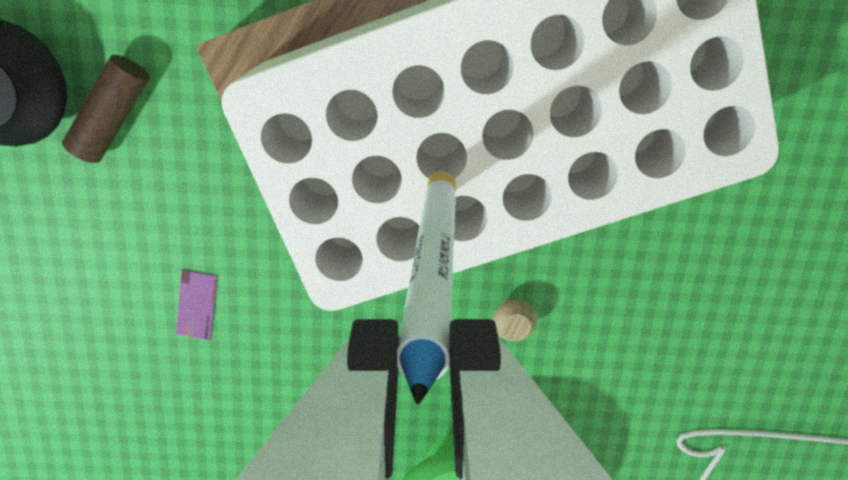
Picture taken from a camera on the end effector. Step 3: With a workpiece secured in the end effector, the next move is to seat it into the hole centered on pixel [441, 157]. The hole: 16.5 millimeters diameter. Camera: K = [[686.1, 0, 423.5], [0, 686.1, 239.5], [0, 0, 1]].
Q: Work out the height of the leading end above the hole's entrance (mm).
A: 0.4 mm
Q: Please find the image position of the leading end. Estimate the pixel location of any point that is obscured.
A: (441, 183)
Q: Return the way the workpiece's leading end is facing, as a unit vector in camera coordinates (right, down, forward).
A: [0.05, -0.34, 0.94]
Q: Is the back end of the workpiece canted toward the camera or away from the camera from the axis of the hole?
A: Toward
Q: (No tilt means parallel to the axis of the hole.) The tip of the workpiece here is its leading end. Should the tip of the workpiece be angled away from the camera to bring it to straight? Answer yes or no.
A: no
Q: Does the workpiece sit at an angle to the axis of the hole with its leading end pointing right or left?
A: Right
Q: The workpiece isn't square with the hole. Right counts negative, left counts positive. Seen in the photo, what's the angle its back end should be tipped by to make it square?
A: -3°
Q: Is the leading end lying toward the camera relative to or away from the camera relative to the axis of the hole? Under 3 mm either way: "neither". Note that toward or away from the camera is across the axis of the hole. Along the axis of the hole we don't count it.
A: Away
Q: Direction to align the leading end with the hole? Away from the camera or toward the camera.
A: Toward
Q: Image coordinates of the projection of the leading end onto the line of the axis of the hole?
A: (441, 158)
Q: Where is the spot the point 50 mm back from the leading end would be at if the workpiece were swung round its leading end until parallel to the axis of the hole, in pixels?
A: (447, 242)
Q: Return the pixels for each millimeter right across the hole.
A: 3.1
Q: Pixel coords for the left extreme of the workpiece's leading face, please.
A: (430, 184)
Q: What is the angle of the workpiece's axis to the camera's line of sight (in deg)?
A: 15°
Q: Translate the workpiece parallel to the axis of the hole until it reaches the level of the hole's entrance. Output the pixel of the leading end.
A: (441, 183)
